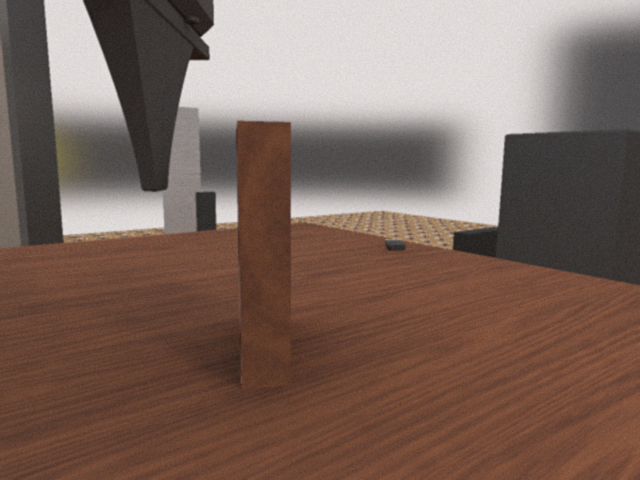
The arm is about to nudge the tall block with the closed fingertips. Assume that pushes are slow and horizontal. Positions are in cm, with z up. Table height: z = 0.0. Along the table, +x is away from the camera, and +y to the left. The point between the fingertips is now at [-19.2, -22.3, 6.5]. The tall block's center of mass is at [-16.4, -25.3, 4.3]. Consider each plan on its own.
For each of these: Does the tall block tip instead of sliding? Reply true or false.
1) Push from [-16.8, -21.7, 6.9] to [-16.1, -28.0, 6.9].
true
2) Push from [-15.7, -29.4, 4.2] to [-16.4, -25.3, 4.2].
true
